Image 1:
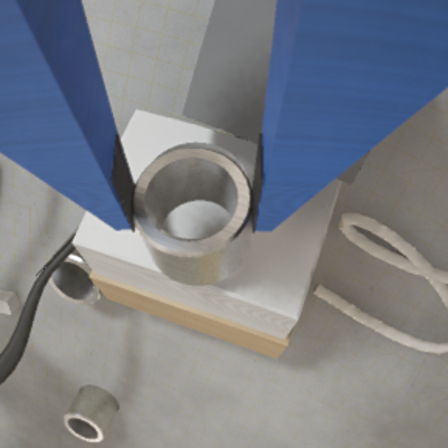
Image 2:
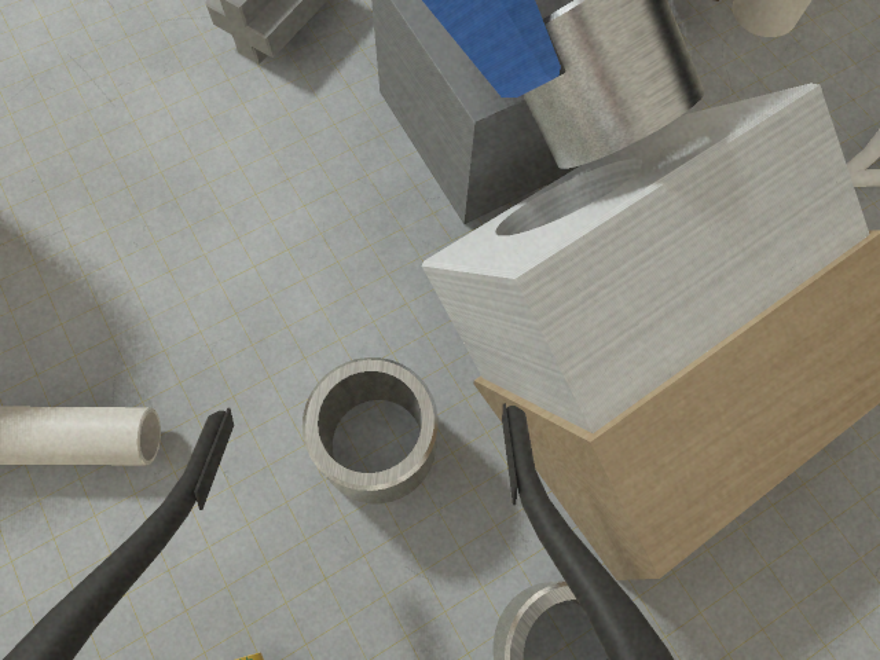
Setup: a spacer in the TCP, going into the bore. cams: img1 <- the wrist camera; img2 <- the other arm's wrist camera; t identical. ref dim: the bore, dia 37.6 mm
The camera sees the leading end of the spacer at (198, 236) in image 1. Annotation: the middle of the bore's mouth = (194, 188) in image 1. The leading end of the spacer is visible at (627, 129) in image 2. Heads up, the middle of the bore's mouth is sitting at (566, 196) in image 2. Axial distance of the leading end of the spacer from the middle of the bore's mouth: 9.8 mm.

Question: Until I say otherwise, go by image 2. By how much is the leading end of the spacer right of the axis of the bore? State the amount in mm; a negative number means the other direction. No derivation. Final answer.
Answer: 17.9
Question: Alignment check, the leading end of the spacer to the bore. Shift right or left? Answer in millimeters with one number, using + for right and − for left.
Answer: -17.9
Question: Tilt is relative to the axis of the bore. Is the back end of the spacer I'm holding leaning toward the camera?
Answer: Yes.
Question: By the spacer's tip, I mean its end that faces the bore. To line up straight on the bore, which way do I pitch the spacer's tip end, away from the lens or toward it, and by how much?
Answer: Toward the lens, 2°
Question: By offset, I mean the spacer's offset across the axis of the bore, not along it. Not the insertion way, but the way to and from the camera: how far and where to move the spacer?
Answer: 12.5 mm farther from the camera
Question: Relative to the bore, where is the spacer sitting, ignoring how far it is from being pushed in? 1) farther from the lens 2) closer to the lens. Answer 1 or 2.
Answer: 2
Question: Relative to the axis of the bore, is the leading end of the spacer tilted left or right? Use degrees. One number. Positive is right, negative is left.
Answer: 2
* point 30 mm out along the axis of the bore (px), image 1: (190, 142)
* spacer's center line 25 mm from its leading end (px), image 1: (191, 202)
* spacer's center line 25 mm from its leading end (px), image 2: (576, 15)
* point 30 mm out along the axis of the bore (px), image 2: (511, 78)
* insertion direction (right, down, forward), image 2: [0.46, 0.84, 0.28]
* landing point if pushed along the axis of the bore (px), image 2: (645, 171)
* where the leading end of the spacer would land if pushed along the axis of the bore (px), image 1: (199, 247)
